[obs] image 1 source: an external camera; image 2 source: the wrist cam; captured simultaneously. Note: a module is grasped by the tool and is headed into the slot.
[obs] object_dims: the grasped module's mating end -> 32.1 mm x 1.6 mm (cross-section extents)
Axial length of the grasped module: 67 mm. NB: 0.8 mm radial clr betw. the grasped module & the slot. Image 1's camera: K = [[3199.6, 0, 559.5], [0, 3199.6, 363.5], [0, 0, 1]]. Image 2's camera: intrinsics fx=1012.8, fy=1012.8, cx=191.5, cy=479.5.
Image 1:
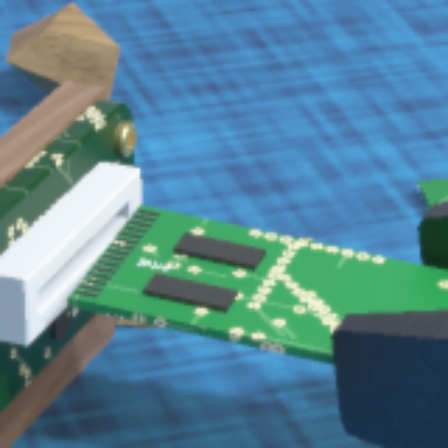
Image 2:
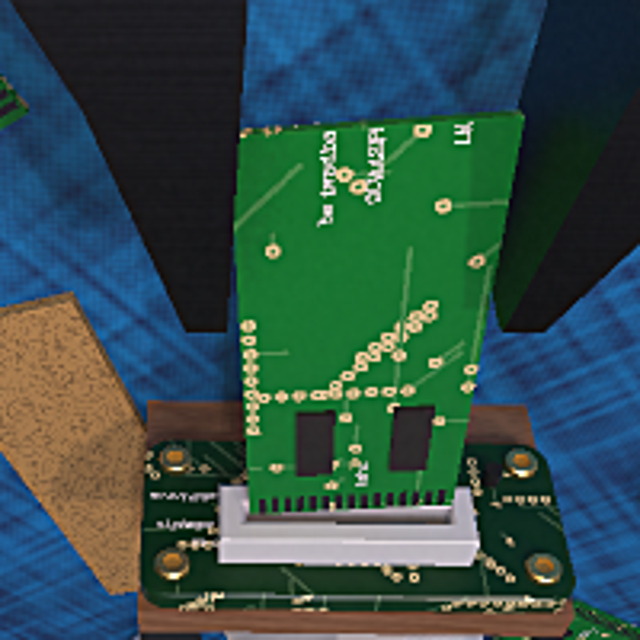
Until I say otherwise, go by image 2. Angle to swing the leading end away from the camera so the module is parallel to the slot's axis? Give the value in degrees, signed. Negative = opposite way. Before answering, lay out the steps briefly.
If it were straight, the module would be seen about 35° from end-on
It's seen about 39° from end-on
Its rear end leans 39 - 35 = 4° further from the camera, so its leading end points nearer to the camera
=> 4
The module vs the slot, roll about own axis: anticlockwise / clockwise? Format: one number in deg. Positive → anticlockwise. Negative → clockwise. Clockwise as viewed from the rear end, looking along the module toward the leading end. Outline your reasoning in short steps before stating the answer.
Across its leading end, its midline runs from x=249, y=511 to x=451, y=501
Matched to the slot, that would run from x=249, y=510 to x=451, y=502
So it's rolled about 1° anticlockwise
=> 1
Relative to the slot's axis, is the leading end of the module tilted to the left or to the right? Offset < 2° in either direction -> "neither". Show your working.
Leading end at x=349, y=506
50 mm back along its center line: x=366, y=250
If it were straight, that would be at x=402, y=272
The difference has a component of 40.7 px to the left
At about 8.32 px/mm, that's 40.7 / 8.32 = 4.9 mm
Its rear end leans asin(4.9 / 50) = 6° that way, so its leading end points to the right
=> Right
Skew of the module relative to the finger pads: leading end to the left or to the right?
Right
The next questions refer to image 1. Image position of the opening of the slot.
x=87, y=254
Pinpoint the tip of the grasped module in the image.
x=104, y=253
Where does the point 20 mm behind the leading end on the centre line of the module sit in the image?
x=228, y=280
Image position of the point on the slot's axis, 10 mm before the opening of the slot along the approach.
x=147, y=265
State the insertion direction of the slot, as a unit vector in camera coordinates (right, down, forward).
[-0.95, -0.17, 0.25]
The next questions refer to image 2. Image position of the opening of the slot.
x=347, y=513
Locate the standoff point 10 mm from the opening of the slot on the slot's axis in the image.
x=355, y=477
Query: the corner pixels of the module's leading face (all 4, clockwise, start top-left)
x=249, y=507, x=450, y=497, x=452, y=505, x=249, y=515
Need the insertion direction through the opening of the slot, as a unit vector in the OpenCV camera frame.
[0.00, 0.58, 0.81]
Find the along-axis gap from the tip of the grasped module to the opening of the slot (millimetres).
2.9
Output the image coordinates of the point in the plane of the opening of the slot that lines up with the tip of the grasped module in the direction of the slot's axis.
x=347, y=516
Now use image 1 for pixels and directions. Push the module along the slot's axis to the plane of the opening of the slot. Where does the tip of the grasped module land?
x=87, y=250
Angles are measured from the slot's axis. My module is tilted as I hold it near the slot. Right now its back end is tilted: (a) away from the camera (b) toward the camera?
a
